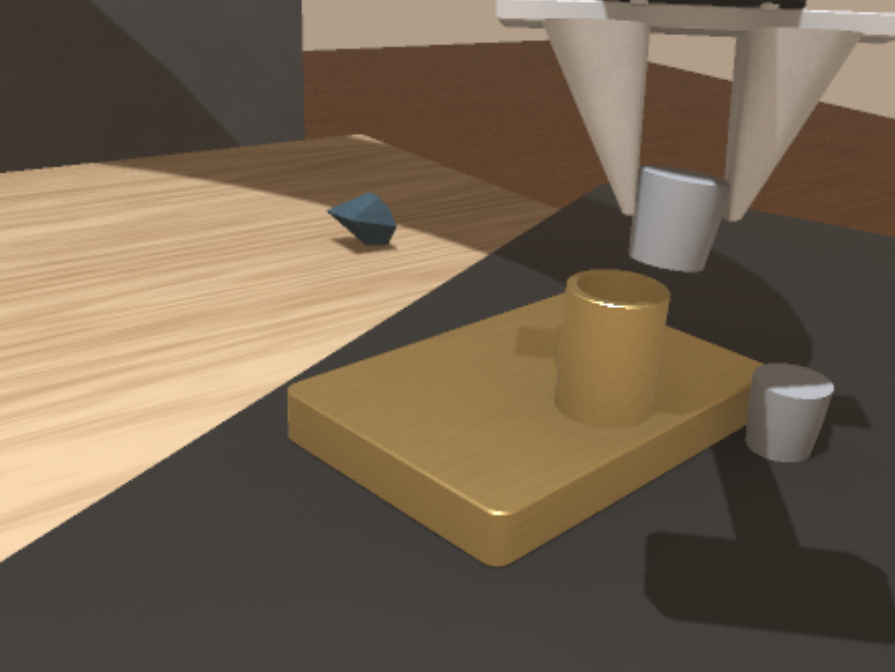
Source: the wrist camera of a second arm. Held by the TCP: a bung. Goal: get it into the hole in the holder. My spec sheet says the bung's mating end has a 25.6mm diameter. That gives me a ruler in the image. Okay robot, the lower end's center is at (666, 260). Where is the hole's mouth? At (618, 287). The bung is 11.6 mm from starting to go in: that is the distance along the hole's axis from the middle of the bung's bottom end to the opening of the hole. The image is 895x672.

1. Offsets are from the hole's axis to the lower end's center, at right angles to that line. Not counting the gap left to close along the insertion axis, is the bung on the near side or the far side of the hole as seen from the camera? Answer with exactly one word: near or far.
near

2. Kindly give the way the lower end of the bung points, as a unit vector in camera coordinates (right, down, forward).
[-0.17, 0.92, 0.36]

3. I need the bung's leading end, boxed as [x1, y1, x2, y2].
[628, 250, 703, 271]

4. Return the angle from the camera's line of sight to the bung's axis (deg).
78 degrees

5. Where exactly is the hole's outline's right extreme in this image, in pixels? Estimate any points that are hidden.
(660, 292)

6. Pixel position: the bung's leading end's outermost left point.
(628, 253)

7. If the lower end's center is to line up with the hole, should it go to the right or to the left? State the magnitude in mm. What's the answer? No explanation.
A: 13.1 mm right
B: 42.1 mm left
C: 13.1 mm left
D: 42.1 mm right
C

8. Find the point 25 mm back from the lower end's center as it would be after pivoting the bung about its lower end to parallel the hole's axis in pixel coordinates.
(678, 178)

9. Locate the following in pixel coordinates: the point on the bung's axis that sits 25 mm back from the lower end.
(684, 177)

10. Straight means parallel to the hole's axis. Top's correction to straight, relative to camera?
7° toward the camera.

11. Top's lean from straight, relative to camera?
7° away from the camera.

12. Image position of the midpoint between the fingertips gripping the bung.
(678, 216)

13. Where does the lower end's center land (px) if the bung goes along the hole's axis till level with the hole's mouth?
(660, 296)
